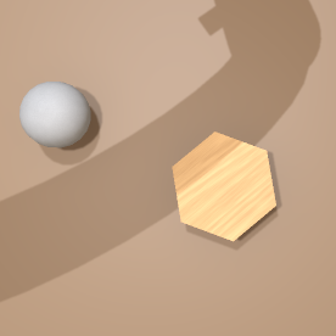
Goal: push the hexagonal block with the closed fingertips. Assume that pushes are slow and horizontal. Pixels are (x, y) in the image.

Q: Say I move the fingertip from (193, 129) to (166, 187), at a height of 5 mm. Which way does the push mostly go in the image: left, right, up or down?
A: down

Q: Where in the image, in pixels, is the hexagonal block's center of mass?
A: (224, 186)

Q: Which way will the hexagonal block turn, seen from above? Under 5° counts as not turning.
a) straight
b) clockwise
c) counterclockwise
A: c
